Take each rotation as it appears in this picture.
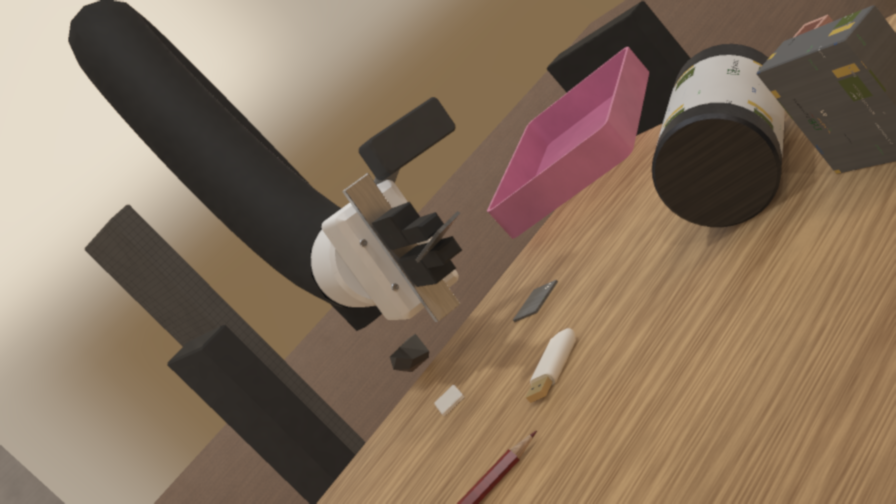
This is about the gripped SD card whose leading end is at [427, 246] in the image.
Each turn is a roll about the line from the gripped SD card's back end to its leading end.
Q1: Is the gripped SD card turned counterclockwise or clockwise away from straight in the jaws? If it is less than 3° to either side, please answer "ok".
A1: Counterclockwise
